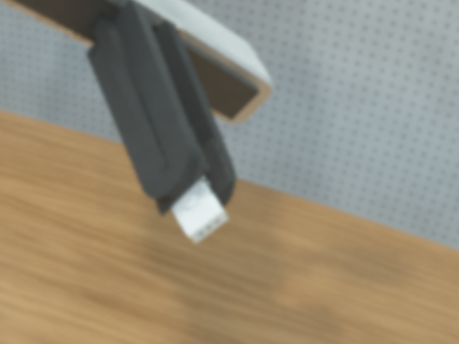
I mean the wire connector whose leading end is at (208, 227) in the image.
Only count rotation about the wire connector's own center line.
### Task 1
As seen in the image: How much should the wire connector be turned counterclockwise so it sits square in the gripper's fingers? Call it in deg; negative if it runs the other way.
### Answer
17
